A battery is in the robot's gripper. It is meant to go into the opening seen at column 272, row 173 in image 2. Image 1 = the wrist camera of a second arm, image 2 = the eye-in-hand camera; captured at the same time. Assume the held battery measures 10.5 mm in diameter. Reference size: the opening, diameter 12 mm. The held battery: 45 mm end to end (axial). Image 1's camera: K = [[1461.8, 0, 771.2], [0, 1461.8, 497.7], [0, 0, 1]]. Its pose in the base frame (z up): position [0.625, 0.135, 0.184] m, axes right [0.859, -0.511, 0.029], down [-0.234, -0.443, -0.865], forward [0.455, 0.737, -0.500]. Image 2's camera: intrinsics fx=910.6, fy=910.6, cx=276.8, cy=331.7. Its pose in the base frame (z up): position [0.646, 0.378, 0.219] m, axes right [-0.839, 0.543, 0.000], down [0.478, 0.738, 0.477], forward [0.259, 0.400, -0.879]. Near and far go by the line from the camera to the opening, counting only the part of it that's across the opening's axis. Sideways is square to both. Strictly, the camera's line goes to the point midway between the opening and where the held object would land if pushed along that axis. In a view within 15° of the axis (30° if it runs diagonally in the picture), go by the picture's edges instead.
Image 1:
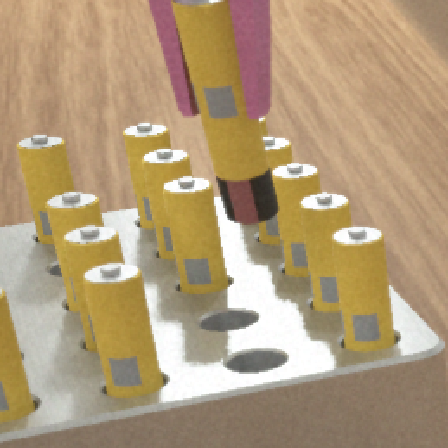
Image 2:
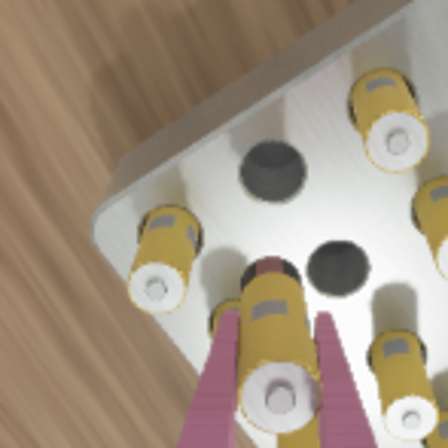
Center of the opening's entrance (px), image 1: (256, 360)
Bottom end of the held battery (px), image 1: (253, 213)
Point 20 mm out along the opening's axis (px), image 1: (241, 268)
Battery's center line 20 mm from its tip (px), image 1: (230, 119)
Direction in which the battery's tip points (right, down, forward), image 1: [0.01, 0.79, 0.61]
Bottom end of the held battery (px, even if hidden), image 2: (271, 285)
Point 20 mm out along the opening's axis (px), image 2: (272, 211)
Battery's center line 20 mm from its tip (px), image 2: (275, 327)
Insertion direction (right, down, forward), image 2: [0.00, -0.48, 0.88]
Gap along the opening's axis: 0.0278 m
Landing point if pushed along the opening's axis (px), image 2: (272, 223)
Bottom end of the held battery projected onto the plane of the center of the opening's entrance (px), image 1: (272, 340)
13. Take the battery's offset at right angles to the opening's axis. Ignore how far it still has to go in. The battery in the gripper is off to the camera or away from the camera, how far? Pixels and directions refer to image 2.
Away from the camera, 10.1 mm.
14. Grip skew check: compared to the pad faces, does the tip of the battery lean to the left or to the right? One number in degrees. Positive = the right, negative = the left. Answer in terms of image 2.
-2
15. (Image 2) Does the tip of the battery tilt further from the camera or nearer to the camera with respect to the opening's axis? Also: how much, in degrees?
Further, 7 deg
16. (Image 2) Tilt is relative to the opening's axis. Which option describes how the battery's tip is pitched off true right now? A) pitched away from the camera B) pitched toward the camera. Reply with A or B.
A
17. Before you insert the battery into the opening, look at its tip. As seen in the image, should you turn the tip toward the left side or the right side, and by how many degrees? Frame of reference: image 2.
The right side, 2 degrees
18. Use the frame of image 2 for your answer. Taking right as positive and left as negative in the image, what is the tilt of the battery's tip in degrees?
-2°
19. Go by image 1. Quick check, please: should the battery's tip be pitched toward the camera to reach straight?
Yes
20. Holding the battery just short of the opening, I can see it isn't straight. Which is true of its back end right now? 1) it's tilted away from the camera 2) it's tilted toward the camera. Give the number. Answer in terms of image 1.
2
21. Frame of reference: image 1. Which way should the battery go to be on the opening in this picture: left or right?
left
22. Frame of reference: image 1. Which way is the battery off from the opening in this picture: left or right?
right
